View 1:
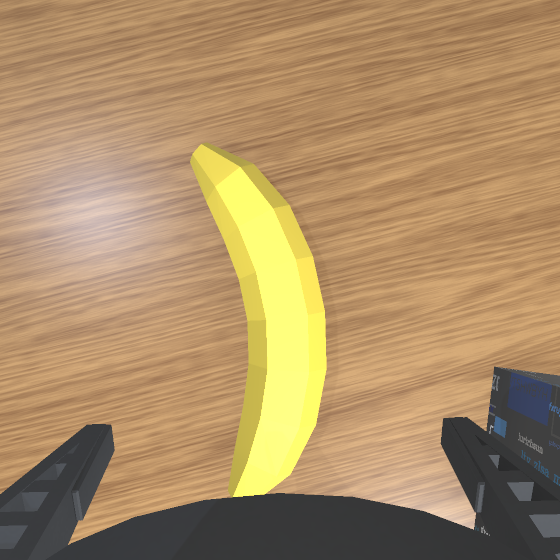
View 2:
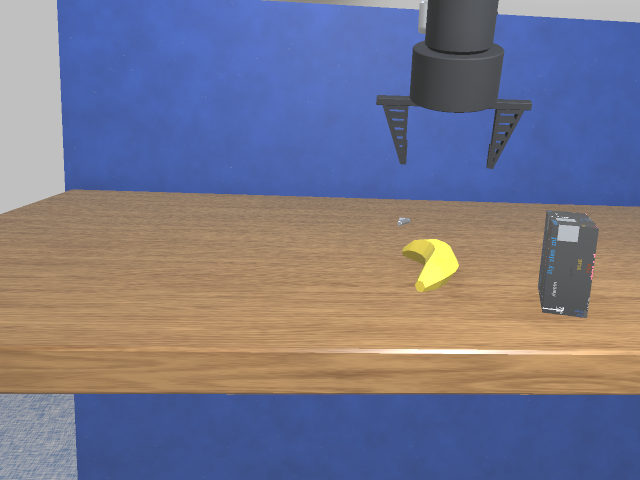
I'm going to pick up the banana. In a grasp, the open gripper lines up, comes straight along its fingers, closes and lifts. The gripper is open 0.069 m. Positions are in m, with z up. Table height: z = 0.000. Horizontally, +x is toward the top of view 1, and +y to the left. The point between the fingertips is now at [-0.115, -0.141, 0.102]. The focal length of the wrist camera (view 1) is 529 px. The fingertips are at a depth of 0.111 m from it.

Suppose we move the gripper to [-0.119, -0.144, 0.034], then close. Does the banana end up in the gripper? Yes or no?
No

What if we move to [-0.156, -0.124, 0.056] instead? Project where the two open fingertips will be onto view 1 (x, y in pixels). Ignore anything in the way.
[103, 536] and [337, 531]

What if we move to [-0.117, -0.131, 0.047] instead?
[135, 396] and [355, 392]
